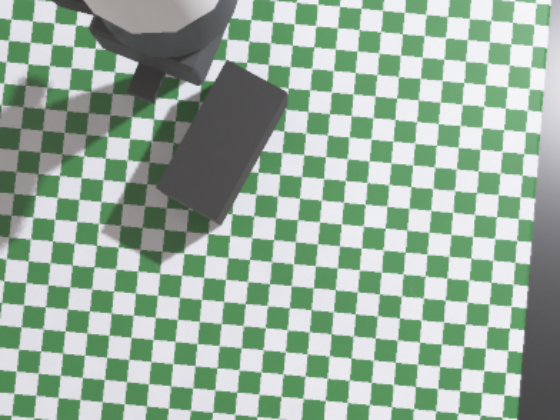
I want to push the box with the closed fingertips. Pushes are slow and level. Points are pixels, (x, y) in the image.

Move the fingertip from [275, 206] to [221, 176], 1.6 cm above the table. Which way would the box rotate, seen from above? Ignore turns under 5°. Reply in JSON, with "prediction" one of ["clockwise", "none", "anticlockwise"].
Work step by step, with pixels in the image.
In the image, it goes mostly left.
The center of mass is at [224, 144].
The push's line passes below the center of mass.
Pushing left, below the center of mass, turns it clockwise.
Answer: {"prediction": "clockwise"}
